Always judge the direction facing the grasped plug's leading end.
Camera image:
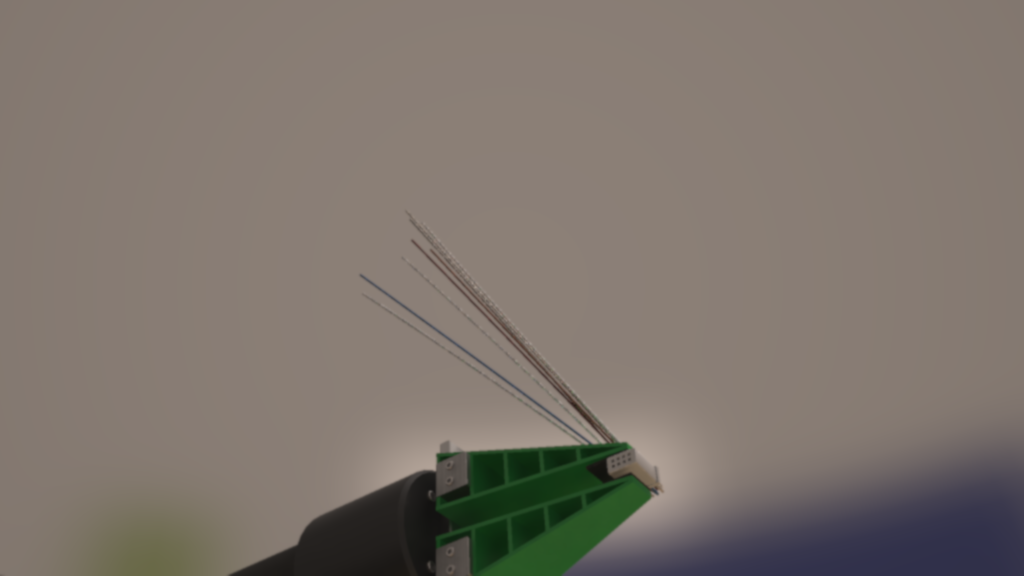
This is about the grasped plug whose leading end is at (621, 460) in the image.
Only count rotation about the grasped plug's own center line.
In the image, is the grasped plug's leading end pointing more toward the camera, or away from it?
toward
